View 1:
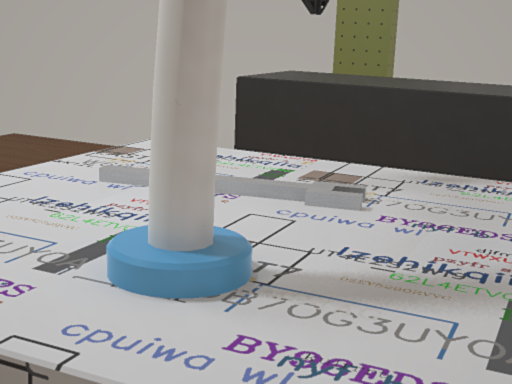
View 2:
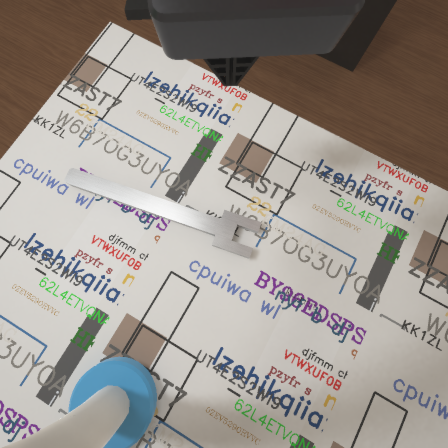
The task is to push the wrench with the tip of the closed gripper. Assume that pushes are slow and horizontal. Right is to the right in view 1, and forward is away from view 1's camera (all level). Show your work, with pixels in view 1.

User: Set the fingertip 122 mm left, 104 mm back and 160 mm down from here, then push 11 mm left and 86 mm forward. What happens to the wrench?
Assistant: Center of mass: (239, 186)
Path: (176, 194) to (174, 173)
Looking along the push, its line passes 59 mm left of the center of mass.
Pushing on the left turns it clockwise.
Answer: It slides, and turns clockwise by about 20° (seen from above).
